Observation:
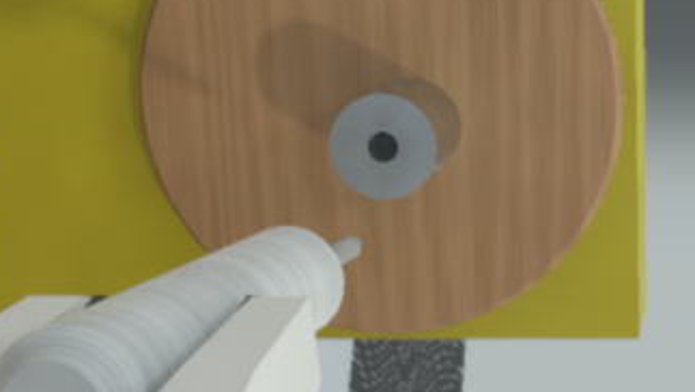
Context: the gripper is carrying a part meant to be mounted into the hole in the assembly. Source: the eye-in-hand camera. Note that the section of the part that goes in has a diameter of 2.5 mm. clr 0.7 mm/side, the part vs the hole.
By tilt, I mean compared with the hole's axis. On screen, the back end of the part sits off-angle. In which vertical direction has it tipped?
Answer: Up

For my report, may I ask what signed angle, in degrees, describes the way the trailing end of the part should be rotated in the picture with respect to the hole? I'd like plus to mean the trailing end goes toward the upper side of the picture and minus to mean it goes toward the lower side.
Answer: -4.1°

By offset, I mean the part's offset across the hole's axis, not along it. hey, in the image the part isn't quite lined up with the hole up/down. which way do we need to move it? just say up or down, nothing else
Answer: up

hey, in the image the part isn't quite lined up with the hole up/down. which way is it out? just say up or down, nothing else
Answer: down

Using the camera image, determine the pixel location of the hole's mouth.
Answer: [383, 147]

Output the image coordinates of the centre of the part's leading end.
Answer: [359, 242]

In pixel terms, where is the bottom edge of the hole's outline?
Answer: [383, 162]

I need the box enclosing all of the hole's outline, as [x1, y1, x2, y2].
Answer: [367, 131, 398, 162]

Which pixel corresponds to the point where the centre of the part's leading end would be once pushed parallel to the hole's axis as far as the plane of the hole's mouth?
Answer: [384, 219]

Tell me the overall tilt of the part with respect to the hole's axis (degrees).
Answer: 4.5
